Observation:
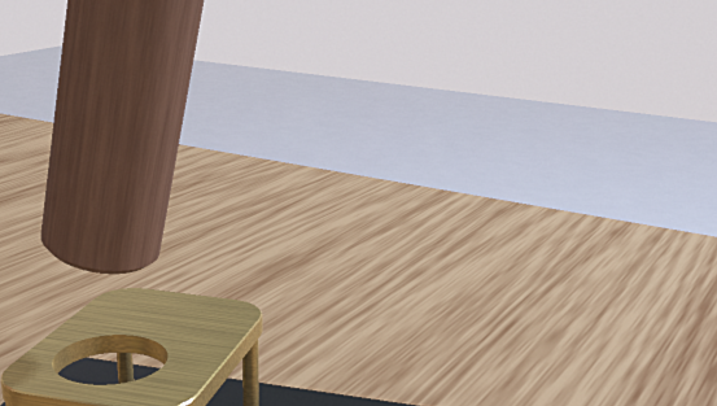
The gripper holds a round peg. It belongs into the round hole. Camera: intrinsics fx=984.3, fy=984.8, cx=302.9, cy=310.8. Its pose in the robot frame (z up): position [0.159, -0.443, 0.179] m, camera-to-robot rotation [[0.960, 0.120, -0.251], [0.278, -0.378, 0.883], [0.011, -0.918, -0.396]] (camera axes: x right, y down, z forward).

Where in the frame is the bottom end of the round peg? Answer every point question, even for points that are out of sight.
[100, 250]
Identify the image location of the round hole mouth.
[110, 358]
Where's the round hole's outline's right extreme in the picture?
[167, 353]
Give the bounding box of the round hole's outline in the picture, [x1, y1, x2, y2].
[52, 334, 167, 384]
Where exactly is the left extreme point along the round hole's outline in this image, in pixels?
[52, 363]
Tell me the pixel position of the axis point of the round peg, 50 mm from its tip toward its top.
[127, 61]
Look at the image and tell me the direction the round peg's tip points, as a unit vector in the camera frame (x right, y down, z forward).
[-0.22, 0.87, 0.45]
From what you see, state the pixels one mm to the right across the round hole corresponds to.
3.8
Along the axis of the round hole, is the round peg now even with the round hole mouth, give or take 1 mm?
No
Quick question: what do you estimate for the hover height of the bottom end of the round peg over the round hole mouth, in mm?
30.3 mm
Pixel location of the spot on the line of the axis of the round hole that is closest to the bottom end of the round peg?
[102, 252]
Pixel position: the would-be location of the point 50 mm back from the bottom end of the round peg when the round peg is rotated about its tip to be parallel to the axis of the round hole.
[85, 53]
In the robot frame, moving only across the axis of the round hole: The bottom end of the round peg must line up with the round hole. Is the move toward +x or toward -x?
+x
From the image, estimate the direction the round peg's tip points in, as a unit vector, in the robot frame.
[-0.22, 0.01, -0.97]
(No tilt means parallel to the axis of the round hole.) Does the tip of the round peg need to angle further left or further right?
Further right
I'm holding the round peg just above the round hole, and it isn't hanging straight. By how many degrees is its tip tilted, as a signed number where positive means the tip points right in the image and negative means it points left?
-11.1°
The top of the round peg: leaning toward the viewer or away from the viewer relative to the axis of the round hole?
Toward
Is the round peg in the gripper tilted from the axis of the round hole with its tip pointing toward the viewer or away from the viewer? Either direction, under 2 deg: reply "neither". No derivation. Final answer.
Away
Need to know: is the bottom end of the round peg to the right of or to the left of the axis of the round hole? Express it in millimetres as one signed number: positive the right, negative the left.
-0.6
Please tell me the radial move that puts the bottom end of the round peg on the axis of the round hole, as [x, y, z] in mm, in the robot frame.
[1.5, -1.4, 0.0]
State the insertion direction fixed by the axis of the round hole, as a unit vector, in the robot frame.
[0.00, 0.00, -1.00]
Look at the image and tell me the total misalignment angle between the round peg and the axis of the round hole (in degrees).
12.9 deg
